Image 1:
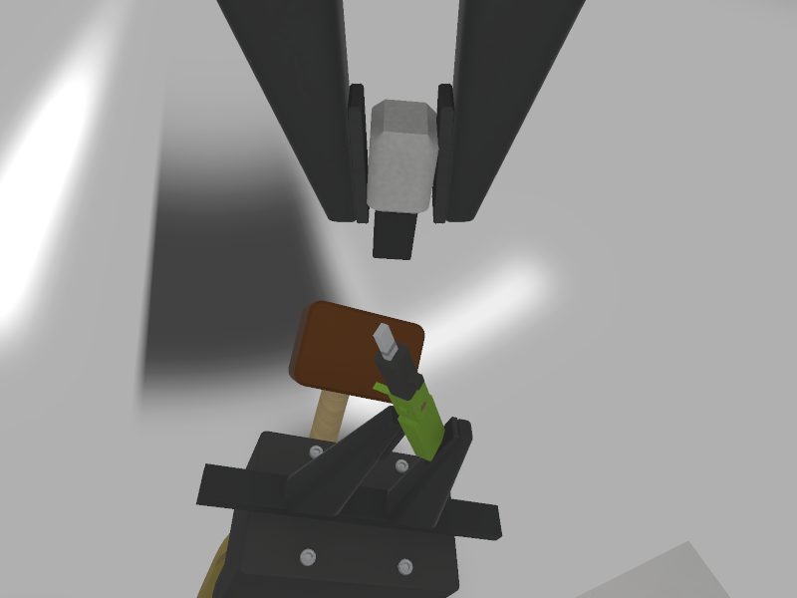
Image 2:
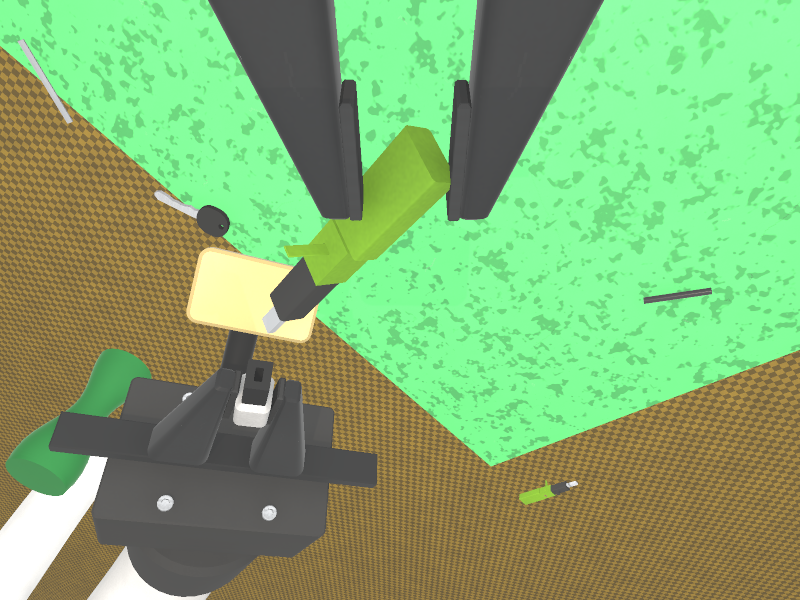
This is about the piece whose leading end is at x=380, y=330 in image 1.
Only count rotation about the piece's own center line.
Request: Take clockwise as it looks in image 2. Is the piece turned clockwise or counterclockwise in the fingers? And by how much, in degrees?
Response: counterclockwise, 31 deg
